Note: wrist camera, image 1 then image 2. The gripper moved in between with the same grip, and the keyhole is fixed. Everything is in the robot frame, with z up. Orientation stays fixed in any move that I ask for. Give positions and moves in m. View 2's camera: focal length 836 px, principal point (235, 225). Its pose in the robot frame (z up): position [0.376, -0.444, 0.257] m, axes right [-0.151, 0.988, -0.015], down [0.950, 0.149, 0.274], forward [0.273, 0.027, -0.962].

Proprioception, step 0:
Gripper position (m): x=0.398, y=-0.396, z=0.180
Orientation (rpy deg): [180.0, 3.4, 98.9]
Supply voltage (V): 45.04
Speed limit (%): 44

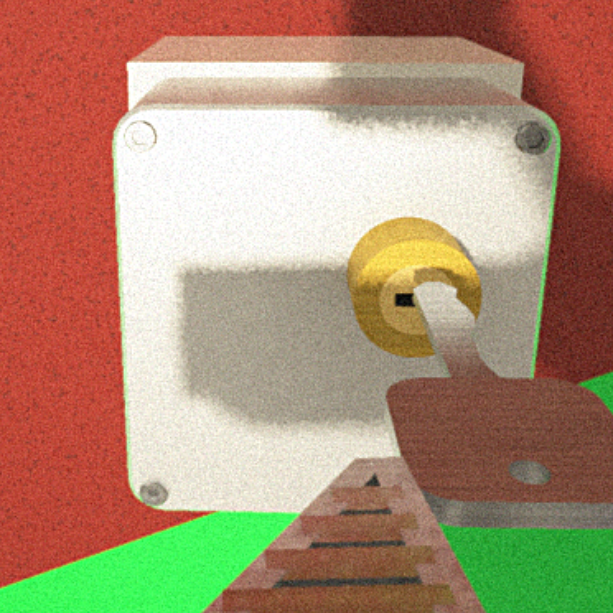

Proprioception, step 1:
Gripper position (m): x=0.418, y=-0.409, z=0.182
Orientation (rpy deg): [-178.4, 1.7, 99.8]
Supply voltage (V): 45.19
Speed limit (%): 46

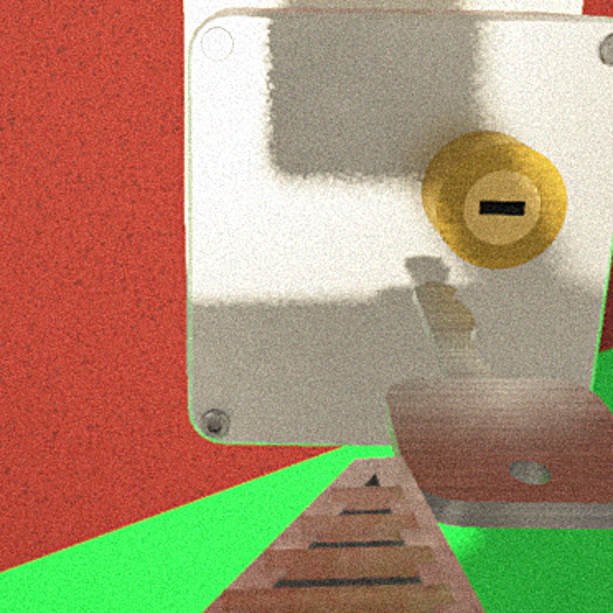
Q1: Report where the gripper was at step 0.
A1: x=0.398, y=-0.396, z=0.180

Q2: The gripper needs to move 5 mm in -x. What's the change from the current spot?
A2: x=-0.005, y=0.000, z=0.000

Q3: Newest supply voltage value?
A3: 45.19 V
